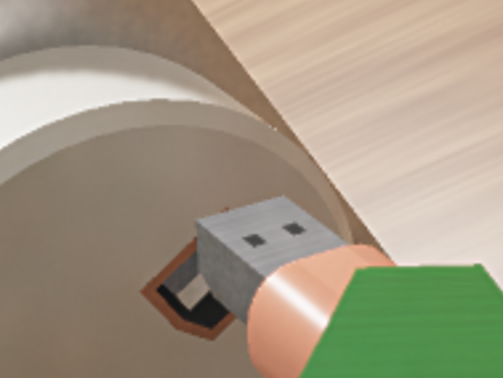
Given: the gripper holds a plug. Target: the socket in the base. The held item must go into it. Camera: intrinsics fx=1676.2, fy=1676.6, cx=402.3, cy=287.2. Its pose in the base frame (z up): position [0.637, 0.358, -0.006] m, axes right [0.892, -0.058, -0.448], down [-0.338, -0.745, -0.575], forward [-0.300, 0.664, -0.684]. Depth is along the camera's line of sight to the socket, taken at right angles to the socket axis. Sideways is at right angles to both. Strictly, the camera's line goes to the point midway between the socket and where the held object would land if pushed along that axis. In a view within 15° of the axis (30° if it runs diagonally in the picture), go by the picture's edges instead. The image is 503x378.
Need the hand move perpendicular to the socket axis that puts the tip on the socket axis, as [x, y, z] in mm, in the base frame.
[-2.4, -1.6, -9.1]
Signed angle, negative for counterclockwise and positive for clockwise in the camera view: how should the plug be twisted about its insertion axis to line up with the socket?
-33.5°
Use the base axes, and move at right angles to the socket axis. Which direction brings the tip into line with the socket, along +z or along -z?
-z
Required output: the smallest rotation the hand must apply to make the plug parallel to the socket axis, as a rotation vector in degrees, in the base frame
[0, 0, 0]
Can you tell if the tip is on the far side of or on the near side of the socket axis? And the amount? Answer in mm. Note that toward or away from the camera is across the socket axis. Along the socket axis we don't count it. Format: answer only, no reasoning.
8.8 mm to the near side
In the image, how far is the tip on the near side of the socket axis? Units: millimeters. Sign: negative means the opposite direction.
8.8
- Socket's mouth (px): (212, 281)
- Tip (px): (240, 246)
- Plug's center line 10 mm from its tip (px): (304, 298)
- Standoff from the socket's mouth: 10.5 mm
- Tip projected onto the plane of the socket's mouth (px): (181, 196)
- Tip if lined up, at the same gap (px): (271, 334)
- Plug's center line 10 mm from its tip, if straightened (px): (303, 299)
